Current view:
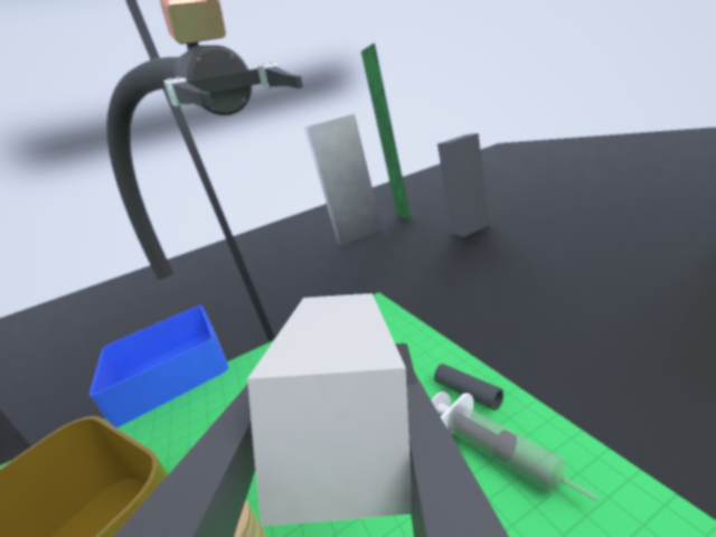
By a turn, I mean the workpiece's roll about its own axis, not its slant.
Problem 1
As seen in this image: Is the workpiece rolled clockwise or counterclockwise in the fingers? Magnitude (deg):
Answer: counterclockwise, 2 degrees
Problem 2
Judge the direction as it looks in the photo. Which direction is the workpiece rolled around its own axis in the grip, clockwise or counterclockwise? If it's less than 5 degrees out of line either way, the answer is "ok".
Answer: ok
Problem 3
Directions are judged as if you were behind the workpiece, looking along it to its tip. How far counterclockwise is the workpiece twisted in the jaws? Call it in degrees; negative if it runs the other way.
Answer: 2
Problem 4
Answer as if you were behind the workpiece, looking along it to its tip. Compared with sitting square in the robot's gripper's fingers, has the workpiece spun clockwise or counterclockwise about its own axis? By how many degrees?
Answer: counterclockwise, 2 degrees
